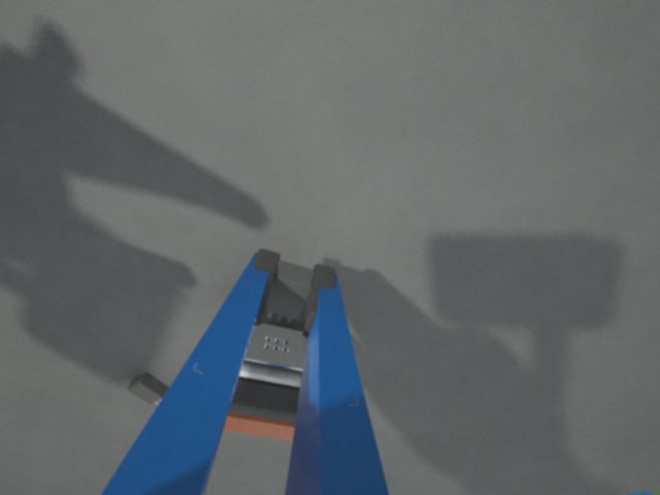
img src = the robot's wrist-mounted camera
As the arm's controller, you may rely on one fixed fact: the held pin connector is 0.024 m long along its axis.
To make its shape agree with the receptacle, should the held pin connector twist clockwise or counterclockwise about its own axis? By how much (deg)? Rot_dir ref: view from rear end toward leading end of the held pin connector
Counterclockwise, 1.9°

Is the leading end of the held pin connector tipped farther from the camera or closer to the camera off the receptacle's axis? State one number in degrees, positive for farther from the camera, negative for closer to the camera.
10.9

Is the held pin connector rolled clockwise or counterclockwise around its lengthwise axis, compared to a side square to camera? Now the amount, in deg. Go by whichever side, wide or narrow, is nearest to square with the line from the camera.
Counterclockwise, 6.6°

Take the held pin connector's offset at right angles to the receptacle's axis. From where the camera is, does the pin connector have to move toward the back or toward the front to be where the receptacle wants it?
back

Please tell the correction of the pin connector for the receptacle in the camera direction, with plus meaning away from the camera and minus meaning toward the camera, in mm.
+2.5 mm

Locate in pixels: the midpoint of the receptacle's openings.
(277, 344)

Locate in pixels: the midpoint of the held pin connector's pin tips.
(279, 315)

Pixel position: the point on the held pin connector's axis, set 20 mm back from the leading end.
(292, 280)

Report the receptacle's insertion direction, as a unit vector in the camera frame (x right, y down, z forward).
[-0.30, 0.81, 0.50]

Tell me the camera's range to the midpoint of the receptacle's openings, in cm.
13.8 cm

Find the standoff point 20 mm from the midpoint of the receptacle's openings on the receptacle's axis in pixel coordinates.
(289, 307)

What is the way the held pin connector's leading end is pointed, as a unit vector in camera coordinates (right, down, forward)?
[-0.31, 0.69, 0.65]

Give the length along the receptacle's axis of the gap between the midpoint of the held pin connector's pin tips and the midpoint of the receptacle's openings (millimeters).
17.1 mm

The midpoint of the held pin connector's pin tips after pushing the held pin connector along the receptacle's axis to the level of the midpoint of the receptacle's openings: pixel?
(269, 347)

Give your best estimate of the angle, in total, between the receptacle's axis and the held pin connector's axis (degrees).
11.1°
